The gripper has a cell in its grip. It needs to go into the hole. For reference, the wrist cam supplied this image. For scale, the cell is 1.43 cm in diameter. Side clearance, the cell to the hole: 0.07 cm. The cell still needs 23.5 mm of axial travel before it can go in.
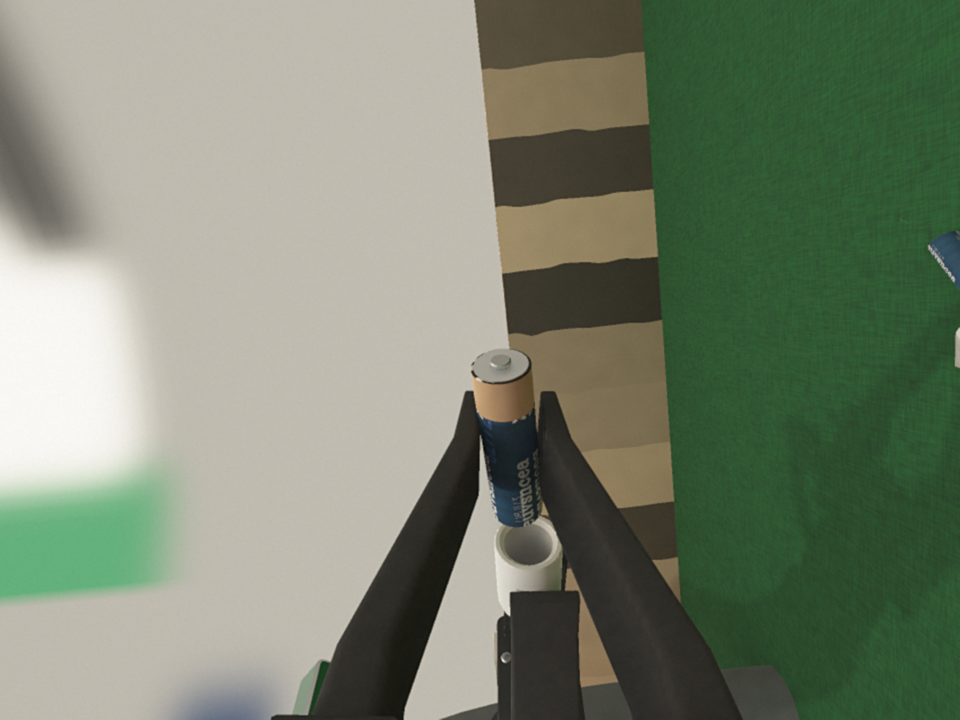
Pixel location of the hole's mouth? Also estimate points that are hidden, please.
[528, 540]

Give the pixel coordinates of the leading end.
[517, 507]

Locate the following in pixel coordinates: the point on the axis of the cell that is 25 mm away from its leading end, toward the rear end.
[509, 443]

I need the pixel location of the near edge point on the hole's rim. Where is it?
[528, 562]

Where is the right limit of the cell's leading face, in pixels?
[542, 506]

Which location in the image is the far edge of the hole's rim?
[527, 520]

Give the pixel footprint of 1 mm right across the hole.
3.1

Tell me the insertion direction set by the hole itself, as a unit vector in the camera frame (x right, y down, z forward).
[0.06, 0.82, 0.56]

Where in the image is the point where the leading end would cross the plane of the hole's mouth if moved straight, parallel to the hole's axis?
[518, 557]

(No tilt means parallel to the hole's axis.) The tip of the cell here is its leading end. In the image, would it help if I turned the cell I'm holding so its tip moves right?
No

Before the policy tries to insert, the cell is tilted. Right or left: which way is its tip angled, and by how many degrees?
Right, 3 degrees

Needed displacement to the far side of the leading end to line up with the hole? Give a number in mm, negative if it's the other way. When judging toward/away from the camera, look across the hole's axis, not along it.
6

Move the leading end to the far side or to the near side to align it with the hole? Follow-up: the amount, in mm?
6 mm to the far side
